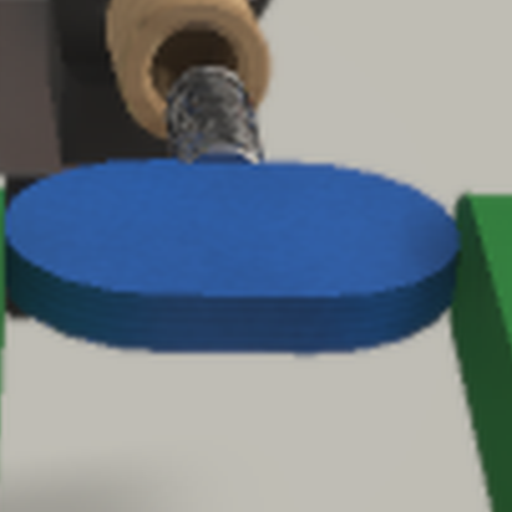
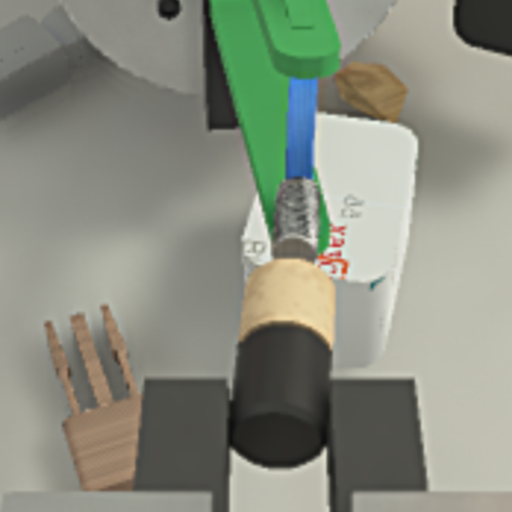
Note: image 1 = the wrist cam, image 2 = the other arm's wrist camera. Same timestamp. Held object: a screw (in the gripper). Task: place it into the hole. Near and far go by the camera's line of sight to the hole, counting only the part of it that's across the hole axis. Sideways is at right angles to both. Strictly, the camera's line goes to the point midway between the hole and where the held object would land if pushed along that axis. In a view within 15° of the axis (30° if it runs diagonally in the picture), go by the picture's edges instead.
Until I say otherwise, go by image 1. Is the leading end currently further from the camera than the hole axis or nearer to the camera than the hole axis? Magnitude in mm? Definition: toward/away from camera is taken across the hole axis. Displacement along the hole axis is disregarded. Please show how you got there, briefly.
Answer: Image 1: leading end at (208, 106), hole at (195, 73)
Image 2: leading end at (294, 254), hole at (290, 290)
Let g be the gap along the axis, d the offset away from image 1's camera, and s the offset to the right in image 1
s ≈ 0.0 mm
In image 1 it looks 2.4 mm out along the axis: 0.36 g + 0.93 d = 2.4
In image 2 it looks 4.5 mm out along the axis: 0.67 g + 0.24 d + 0.7 s = 4.5
Solving: g = 6.7 mm, d = 0.0 mm
Answer: 0.0 mm
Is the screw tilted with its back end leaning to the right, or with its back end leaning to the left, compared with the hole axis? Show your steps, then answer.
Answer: Leading end at (208, 106)
30 mm back along its center line: (238, 310)
If it were straight, that would be at (283, 301)
The difference has a component of 45.2 px to the left
At about 18.56 px/mm, that's 45.2 / 18.56 = 2.4 mm
Its back end leans asin(2.4 / 30) = 5° that way, so its leading end points to the right
Answer: left
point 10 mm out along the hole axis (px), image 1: (215, 123)
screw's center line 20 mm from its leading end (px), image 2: (300, 169)
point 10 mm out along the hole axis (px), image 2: (295, 238)
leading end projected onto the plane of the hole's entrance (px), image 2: (290, 290)
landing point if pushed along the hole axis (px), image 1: (195, 73)
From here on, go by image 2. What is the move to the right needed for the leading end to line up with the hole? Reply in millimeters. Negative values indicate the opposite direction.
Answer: 0.0
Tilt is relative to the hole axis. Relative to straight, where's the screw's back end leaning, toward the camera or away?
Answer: It's leaning away from the camera.
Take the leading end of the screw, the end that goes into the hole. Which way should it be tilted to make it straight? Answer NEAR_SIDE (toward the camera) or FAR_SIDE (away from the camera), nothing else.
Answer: FAR_SIDE
